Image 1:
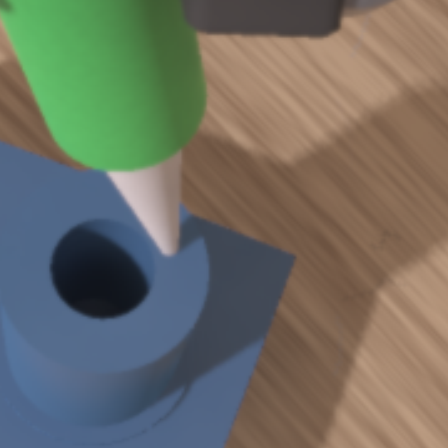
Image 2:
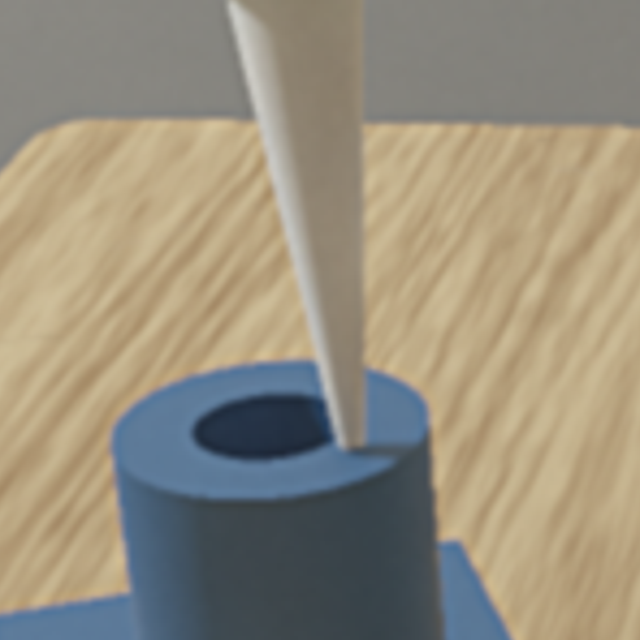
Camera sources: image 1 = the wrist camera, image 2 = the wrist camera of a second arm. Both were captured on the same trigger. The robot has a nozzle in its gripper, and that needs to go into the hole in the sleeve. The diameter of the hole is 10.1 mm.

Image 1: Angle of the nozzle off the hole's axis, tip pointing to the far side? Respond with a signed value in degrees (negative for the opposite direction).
-1.7

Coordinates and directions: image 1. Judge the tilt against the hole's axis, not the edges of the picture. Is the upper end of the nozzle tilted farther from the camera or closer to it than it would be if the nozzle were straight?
farther

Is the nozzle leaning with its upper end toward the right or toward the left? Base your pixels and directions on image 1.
Its upper end is leaning toward the left.

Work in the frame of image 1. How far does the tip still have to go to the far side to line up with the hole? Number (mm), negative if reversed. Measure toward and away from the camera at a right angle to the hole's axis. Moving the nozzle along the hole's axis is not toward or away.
-3

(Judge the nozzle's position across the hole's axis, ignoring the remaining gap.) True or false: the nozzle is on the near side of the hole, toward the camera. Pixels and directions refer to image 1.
False
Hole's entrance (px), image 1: [102, 268]
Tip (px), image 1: [169, 247]
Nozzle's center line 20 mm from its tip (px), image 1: [143, 158]
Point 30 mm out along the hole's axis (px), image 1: [118, 152]
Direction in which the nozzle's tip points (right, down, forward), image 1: [0.19, 0.22, 0.96]
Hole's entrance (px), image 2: [269, 426]
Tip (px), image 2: [352, 444]
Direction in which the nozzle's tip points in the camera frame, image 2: [0.12, 0.93, 0.35]
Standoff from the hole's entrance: 0 mm
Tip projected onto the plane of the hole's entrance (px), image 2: [353, 449]
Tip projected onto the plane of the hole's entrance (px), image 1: [169, 248]
